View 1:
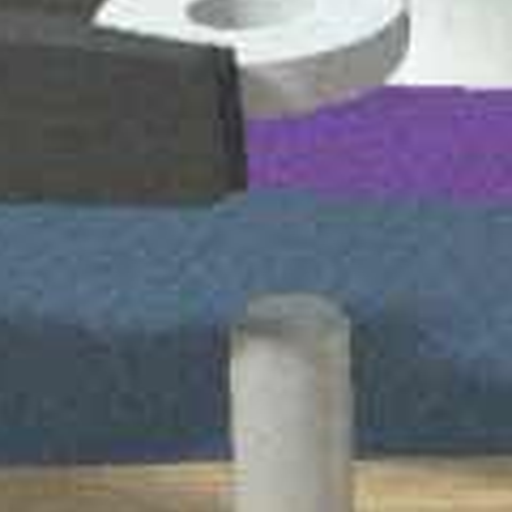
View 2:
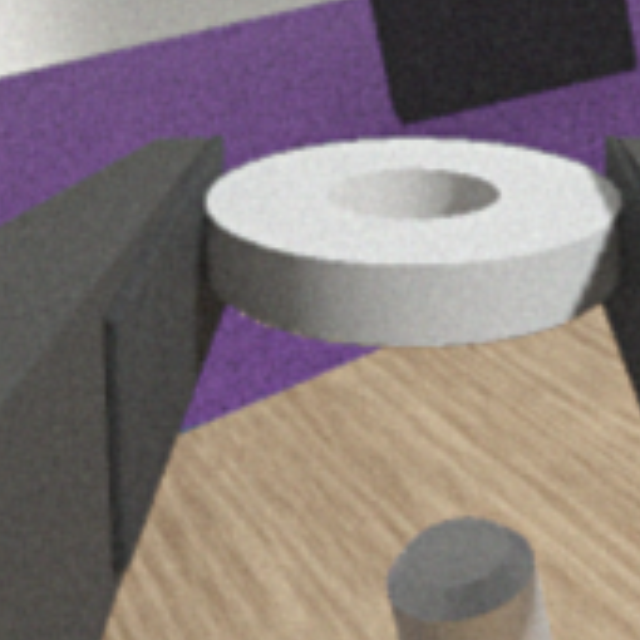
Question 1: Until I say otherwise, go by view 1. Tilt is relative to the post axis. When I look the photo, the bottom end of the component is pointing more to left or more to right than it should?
right
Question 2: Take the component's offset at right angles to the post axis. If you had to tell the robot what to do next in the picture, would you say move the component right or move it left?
I'd say move it right.
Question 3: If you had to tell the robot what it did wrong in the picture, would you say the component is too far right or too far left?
I'd say it's too far left.
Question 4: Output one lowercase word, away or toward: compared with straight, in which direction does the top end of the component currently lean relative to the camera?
toward
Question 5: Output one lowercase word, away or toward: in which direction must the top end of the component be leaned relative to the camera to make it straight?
away
